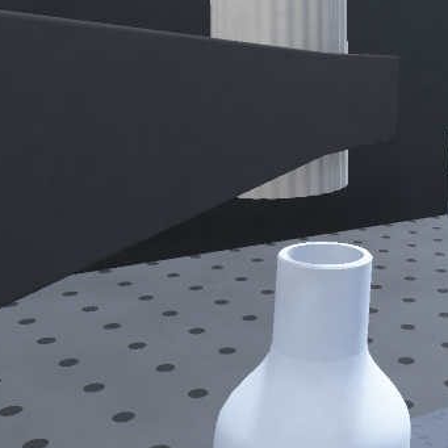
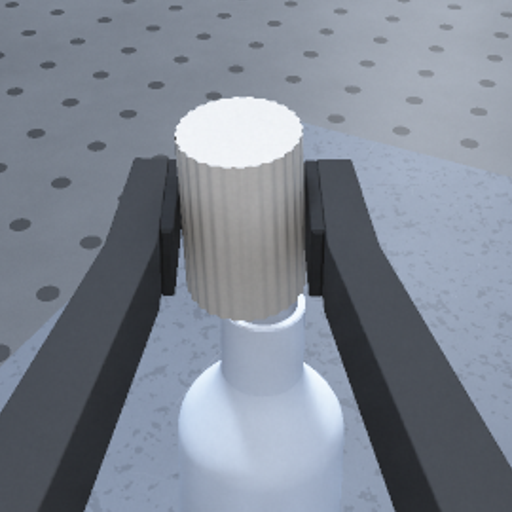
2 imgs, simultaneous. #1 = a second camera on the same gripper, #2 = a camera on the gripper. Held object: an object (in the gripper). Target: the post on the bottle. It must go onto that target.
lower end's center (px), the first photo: [281, 185]
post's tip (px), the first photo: [325, 253]
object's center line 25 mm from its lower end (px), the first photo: [280, 33]
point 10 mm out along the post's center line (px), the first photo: [329, 197]
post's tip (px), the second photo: [263, 300]
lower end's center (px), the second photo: [246, 277]
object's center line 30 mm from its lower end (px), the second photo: [238, 136]
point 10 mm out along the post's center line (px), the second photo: [263, 257]
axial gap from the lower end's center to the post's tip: 12.9 mm
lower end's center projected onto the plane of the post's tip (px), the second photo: [245, 335]
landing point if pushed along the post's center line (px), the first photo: [277, 263]

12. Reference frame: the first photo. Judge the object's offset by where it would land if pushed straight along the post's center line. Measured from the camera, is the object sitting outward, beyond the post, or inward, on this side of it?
Inward

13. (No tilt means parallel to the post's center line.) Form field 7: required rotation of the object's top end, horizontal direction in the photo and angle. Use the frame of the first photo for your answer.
Right, 4°

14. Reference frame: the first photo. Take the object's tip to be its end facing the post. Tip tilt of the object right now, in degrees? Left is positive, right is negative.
-4°

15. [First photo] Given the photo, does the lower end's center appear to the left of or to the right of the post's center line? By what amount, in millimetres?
left, 8.0 mm

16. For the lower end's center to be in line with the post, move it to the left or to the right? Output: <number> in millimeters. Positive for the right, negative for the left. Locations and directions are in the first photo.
8.0

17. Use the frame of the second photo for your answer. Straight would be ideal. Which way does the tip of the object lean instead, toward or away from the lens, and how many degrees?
Away from the lens, 3°

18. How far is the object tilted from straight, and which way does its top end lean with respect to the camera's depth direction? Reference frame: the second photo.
3 degrees, top end toward the camera
